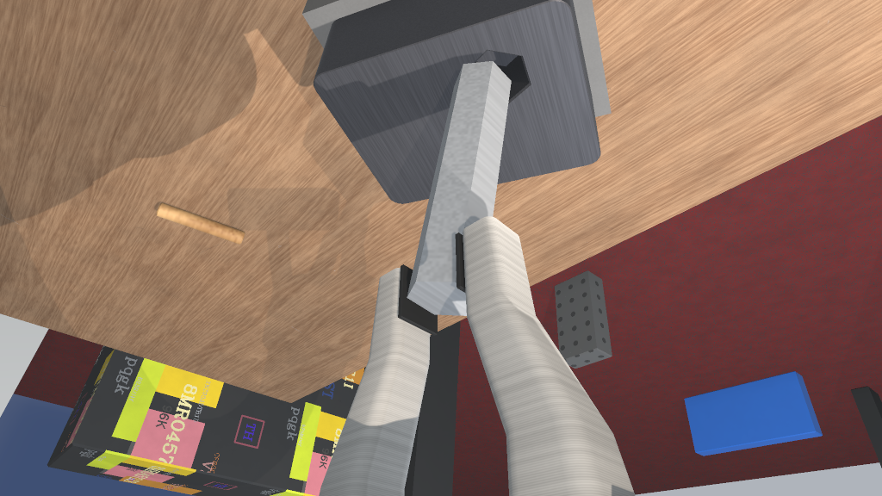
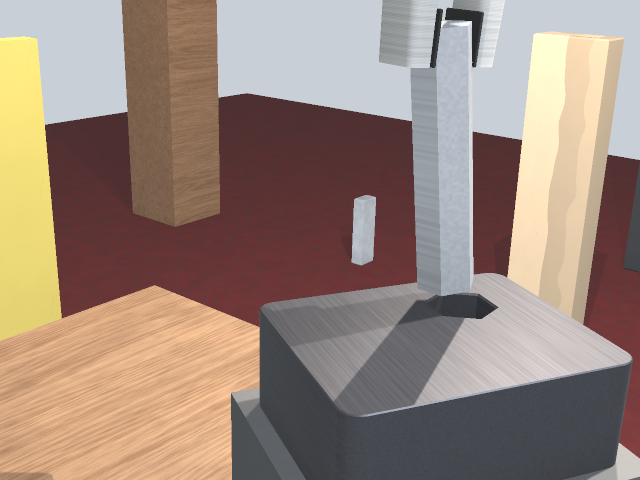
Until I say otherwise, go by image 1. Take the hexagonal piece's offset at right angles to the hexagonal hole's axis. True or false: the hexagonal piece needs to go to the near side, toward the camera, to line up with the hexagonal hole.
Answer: False
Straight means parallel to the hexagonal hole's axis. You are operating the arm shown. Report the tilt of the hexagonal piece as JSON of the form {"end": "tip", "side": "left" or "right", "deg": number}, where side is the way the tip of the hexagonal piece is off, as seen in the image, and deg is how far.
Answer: {"end": "tip", "side": "right", "deg": 5.7}
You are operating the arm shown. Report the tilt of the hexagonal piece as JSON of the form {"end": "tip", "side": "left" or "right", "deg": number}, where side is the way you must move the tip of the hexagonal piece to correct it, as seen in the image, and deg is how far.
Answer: {"end": "tip", "side": "left", "deg": 5.7}
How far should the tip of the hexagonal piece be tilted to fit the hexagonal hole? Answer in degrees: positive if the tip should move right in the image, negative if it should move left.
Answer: -5.7°
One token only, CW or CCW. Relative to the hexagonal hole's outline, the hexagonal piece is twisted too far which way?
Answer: CCW
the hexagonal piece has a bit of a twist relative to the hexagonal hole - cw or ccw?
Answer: ccw
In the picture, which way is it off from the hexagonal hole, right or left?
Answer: left
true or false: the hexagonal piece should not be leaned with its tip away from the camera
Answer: false
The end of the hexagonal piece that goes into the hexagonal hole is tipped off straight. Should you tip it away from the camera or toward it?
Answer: away
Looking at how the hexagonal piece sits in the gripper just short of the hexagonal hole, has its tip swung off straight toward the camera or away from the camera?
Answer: Its tip has swung 1.7° toward the camera.
